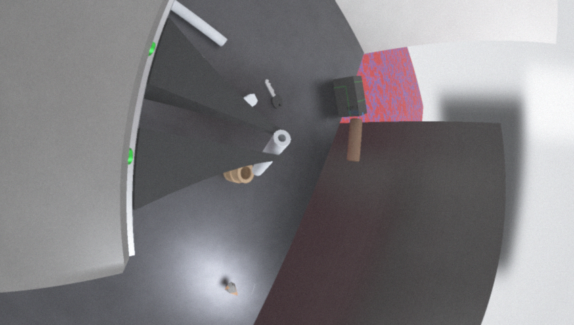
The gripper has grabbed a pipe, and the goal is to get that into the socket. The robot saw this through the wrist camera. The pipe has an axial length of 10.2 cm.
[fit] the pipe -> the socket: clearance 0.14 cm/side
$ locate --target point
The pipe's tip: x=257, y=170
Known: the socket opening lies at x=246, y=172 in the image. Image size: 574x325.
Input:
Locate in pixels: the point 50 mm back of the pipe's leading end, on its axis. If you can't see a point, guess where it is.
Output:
x=266, y=158
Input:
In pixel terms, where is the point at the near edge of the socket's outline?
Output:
x=240, y=172
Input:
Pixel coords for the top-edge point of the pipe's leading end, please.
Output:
x=258, y=164
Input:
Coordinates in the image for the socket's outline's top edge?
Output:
x=247, y=166
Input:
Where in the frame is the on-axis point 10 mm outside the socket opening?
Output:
x=251, y=173
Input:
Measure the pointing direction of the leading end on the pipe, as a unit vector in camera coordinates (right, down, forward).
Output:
[-0.29, 0.25, 0.92]
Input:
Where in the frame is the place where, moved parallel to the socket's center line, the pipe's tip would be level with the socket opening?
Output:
x=246, y=168
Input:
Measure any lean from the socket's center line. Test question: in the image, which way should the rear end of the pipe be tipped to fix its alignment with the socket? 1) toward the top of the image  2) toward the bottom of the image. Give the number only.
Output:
2
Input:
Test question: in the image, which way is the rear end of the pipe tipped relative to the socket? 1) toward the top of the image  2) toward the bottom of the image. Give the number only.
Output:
1
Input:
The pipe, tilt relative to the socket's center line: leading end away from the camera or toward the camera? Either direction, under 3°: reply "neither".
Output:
away
